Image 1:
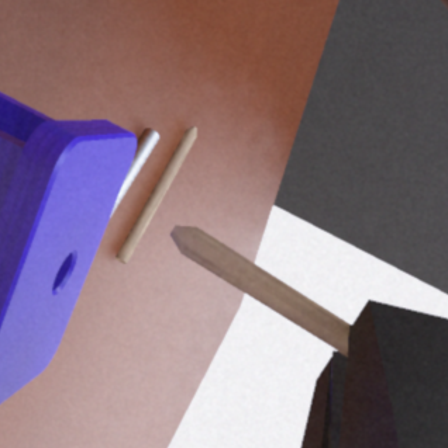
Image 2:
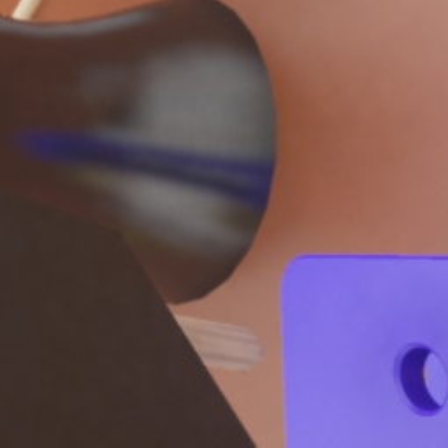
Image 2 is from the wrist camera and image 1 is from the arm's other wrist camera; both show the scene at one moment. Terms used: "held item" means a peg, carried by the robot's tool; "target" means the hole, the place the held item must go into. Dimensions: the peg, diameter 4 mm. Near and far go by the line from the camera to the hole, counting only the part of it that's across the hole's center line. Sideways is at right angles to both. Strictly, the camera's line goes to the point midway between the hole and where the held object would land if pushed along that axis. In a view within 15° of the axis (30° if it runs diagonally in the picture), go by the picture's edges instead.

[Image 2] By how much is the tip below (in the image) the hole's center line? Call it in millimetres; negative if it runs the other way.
-2.5
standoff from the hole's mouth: 10.2 mm
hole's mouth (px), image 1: (64, 272)
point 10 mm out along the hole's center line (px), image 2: (345, 380)
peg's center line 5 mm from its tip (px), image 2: (225, 346)
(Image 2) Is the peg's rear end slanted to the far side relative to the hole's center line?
no
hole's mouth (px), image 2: (419, 378)
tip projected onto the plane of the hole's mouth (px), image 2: (332, 352)
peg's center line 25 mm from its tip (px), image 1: (333, 331)
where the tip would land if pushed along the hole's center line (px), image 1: (99, 193)
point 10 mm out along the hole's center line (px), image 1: (135, 307)
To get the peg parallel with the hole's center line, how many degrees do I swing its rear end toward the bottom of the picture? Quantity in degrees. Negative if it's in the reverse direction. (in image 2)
6.1
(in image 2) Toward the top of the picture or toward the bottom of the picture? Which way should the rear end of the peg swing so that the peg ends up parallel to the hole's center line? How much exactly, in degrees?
down, 6.1°
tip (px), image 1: (172, 229)
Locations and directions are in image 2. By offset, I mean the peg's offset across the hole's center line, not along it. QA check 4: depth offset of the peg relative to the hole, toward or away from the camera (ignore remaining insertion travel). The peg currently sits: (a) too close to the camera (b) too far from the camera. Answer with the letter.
b
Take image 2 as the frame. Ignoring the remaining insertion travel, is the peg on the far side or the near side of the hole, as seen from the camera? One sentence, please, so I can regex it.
It is on the far side.
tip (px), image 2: (259, 352)
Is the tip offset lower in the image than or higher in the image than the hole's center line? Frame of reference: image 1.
higher
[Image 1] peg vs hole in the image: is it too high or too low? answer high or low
high
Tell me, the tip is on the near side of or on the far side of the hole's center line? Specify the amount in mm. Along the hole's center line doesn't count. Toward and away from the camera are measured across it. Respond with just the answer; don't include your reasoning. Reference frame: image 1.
near side, 1.8 mm
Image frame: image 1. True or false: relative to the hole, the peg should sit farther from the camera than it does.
True
